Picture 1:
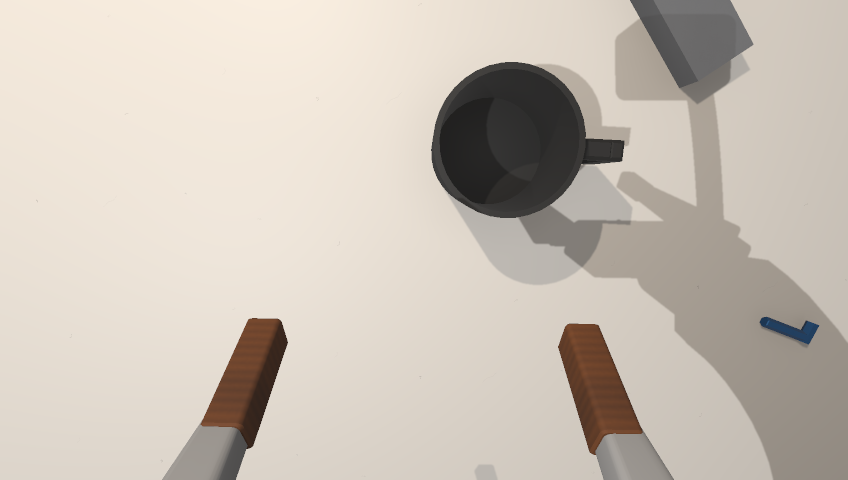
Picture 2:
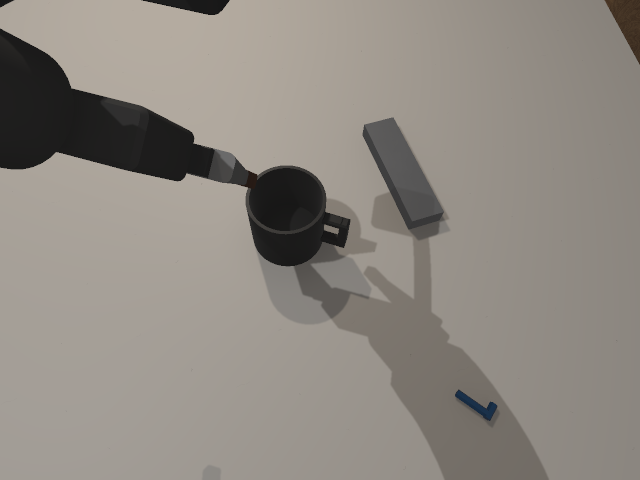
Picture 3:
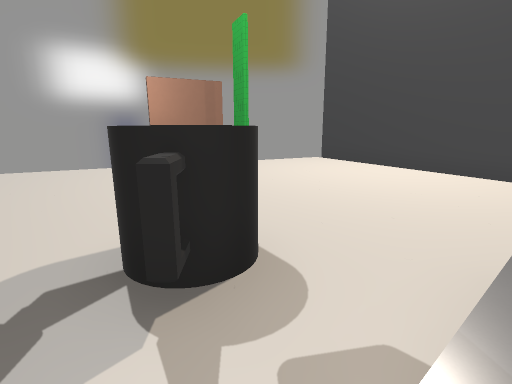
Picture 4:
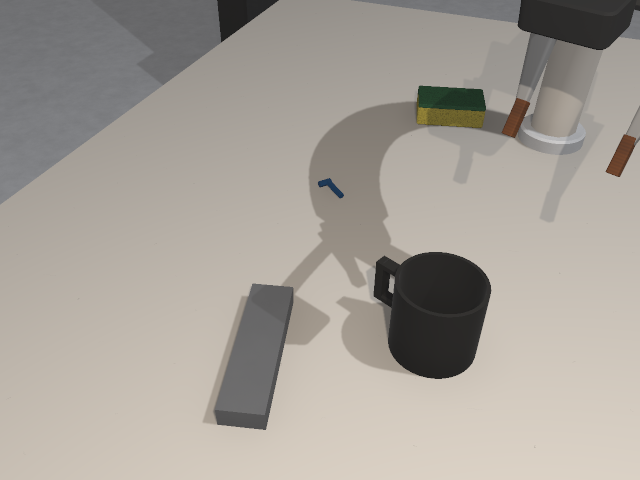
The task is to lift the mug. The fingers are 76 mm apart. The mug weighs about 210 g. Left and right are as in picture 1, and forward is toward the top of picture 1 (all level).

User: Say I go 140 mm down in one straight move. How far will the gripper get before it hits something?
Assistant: All the way
